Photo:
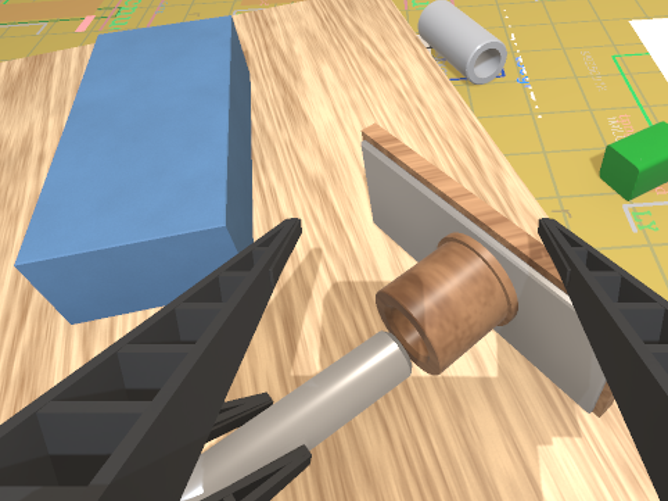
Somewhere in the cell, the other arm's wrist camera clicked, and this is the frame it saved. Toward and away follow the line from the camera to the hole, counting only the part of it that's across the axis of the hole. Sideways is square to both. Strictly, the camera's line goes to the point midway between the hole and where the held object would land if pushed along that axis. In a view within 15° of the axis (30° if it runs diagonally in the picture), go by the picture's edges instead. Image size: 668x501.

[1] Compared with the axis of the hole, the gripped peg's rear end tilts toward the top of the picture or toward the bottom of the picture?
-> up
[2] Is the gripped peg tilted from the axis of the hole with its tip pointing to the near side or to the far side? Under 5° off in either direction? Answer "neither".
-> neither
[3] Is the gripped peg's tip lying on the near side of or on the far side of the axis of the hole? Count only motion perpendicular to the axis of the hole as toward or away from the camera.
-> far side
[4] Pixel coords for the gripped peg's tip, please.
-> (399,350)
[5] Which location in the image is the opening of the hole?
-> (406,334)
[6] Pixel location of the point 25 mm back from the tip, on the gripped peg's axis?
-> (341,392)
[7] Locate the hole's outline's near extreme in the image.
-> (413,328)
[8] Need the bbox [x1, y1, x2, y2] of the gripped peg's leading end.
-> [387, 332, 412, 368]
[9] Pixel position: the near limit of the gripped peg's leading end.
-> (403,347)
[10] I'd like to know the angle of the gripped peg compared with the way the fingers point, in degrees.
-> 23°
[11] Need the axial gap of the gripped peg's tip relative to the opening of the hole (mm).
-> 4.1 mm
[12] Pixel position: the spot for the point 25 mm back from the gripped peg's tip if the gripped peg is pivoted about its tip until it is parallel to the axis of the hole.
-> (343,394)
